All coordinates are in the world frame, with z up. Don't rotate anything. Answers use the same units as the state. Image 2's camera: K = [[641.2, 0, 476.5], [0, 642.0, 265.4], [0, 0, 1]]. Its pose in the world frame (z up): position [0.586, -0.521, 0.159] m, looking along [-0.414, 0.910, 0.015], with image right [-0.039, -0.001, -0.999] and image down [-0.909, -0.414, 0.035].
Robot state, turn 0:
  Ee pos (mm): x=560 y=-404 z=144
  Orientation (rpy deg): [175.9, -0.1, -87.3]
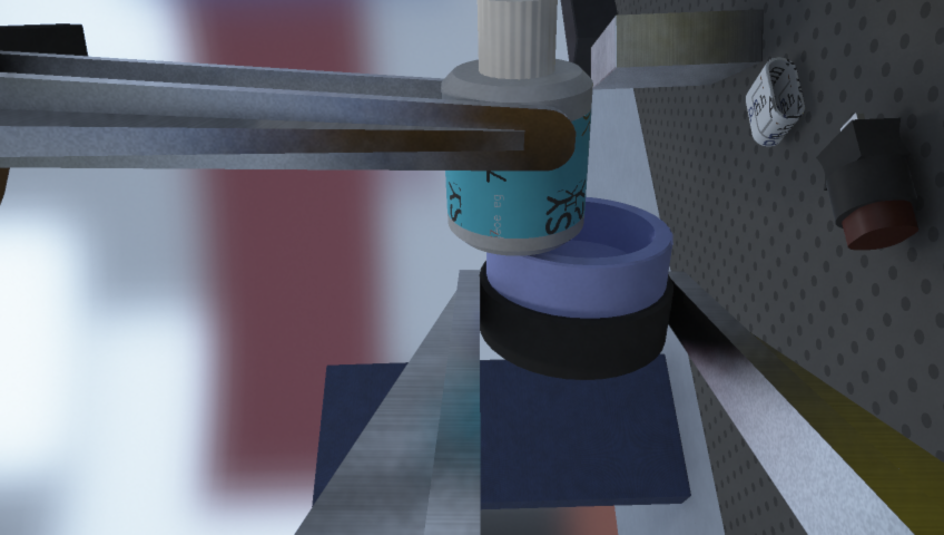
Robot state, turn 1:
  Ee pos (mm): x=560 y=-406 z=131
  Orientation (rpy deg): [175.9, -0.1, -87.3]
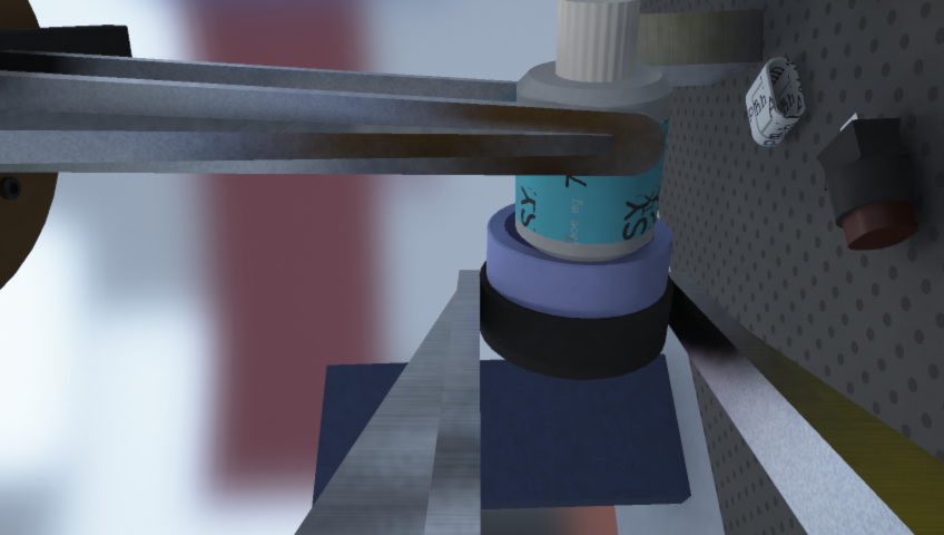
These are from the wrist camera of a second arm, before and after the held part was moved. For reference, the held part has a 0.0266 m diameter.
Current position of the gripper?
x=560 y=-406 z=131
